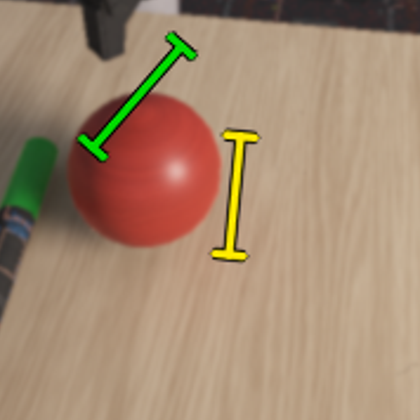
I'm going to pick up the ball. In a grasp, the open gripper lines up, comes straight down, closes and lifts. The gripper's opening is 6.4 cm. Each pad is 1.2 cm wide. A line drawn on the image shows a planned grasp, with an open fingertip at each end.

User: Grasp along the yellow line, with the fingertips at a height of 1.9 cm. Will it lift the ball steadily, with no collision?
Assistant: No
